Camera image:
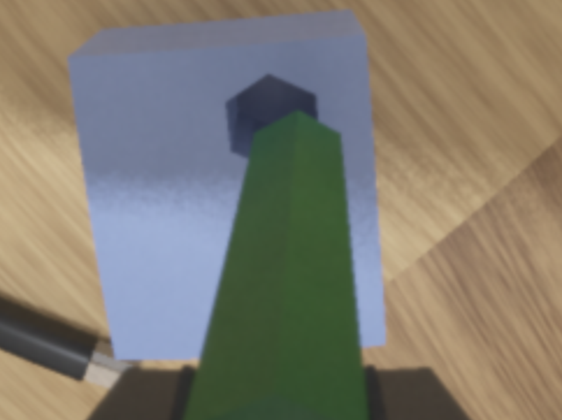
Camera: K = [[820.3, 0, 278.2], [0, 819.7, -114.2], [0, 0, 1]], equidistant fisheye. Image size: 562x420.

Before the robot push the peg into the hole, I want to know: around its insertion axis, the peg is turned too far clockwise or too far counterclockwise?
Too far clockwise
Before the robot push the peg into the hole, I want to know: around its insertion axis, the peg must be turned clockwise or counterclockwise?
Counterclockwise
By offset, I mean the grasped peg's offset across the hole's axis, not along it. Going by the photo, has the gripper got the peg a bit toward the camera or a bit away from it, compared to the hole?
A bit away from the camera, 2.3 mm.
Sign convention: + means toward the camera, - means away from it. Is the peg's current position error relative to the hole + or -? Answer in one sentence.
The error is -.
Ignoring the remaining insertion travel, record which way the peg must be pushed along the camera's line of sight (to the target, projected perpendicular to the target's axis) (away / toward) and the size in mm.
Toward, 2.3 mm
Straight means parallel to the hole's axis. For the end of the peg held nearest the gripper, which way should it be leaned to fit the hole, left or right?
right
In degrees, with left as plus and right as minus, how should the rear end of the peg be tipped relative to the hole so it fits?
-2.5°
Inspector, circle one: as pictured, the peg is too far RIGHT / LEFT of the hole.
Right
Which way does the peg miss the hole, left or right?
right
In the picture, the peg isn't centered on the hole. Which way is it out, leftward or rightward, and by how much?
Rightward, 5.2 mm
